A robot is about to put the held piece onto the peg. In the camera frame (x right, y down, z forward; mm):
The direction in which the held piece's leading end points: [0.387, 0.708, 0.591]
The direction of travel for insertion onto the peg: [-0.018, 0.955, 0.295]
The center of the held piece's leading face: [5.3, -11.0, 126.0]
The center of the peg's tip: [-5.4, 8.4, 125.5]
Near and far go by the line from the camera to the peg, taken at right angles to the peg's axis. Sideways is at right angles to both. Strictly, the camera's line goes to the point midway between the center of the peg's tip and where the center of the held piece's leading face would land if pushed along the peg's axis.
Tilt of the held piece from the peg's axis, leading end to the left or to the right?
right

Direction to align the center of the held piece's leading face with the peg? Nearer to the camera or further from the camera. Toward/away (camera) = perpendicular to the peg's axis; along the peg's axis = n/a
nearer

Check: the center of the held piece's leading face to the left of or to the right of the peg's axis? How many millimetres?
right, 10.4 mm

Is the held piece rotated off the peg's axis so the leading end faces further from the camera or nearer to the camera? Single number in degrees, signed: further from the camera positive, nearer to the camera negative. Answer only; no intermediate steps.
+23
